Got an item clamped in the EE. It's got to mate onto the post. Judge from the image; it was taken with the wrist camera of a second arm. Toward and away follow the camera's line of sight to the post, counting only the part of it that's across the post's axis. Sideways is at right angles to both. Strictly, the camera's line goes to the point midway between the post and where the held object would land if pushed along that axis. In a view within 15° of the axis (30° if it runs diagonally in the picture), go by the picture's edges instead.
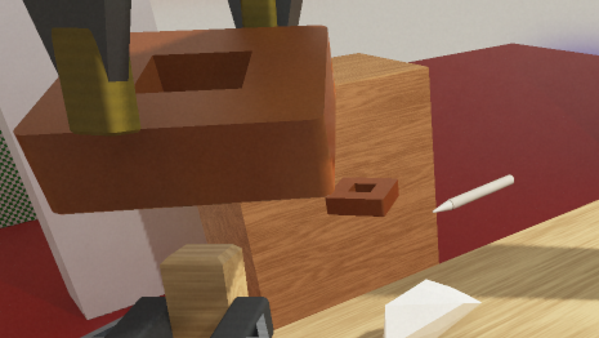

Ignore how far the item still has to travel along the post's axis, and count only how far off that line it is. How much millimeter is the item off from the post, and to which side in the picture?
5.2 mm to the right
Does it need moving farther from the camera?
No.
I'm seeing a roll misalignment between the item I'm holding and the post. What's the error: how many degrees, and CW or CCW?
8° CCW
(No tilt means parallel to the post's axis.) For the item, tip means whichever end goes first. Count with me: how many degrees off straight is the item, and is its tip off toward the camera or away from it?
18 degrees, away from the camera.
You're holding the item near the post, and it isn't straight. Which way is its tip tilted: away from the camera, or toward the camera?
away
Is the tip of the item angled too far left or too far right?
Too far right
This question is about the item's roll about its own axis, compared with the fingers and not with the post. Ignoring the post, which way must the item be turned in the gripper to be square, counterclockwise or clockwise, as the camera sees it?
It must be turned clockwise in the gripper.
